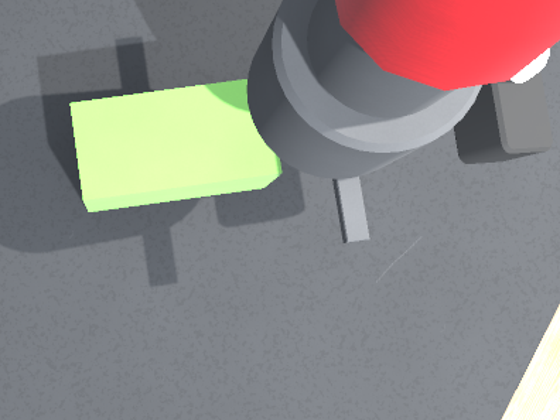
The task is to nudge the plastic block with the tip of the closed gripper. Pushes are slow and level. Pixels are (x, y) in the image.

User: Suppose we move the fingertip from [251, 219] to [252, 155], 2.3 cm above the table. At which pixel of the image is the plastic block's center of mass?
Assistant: [172, 148]

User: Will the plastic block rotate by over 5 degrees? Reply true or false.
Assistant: true
